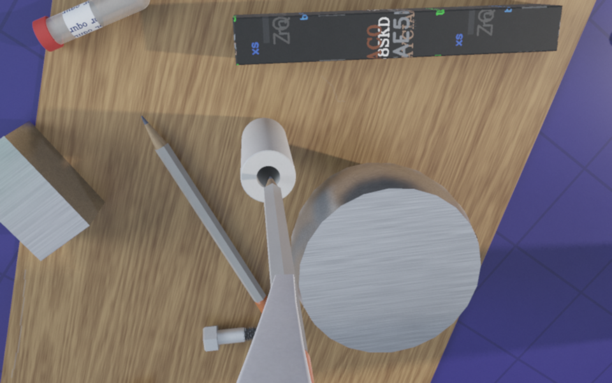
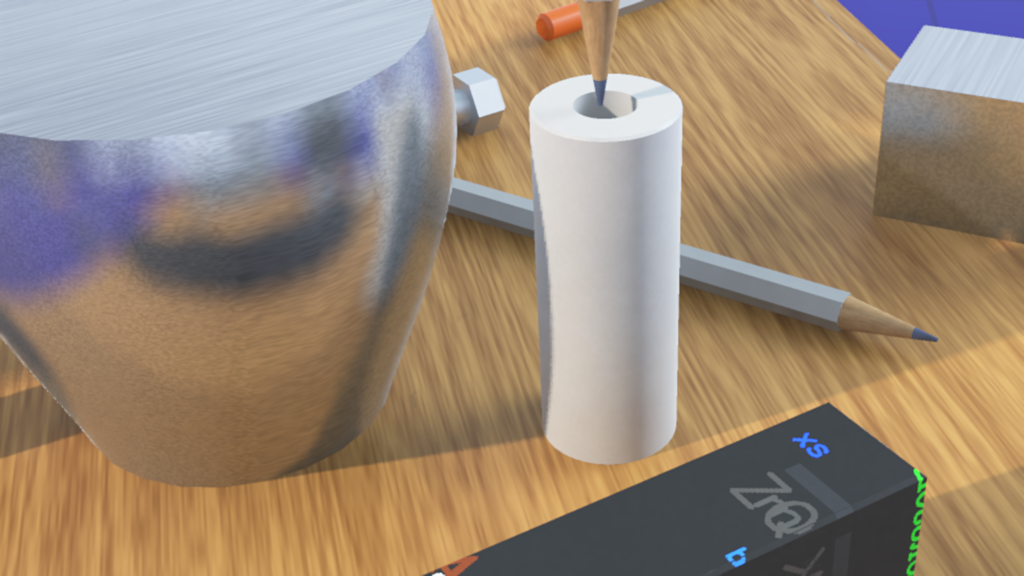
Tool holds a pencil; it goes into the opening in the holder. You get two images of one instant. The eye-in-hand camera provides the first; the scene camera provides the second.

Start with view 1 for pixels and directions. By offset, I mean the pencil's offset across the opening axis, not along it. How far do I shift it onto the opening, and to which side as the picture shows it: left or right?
0.8 mm to the left
